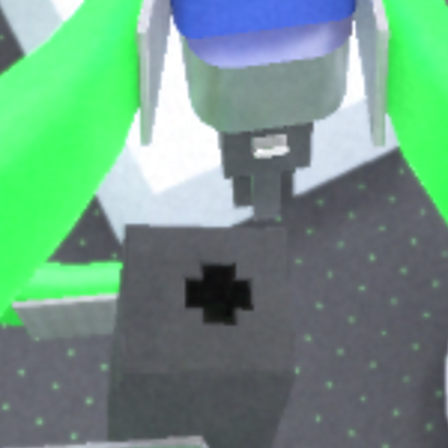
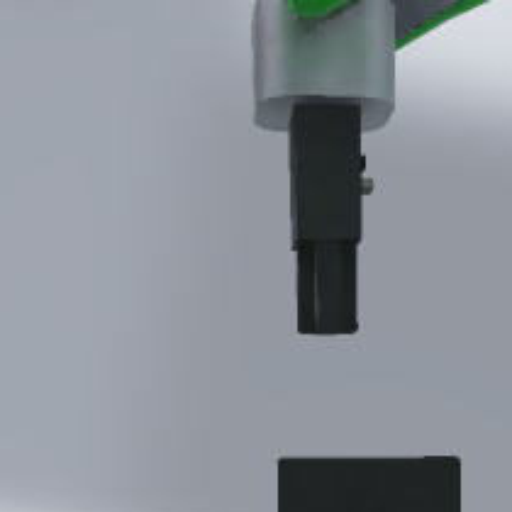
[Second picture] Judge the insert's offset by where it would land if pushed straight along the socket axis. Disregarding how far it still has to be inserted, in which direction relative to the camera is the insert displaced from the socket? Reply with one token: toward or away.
away
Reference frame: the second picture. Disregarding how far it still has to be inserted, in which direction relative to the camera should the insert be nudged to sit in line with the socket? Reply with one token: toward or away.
toward
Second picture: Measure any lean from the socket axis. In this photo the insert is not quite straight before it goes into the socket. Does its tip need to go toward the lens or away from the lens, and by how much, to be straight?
Toward the lens, 7°
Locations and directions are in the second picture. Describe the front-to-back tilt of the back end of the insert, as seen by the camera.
Leaning toward the camera
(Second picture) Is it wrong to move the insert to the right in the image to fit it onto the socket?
No
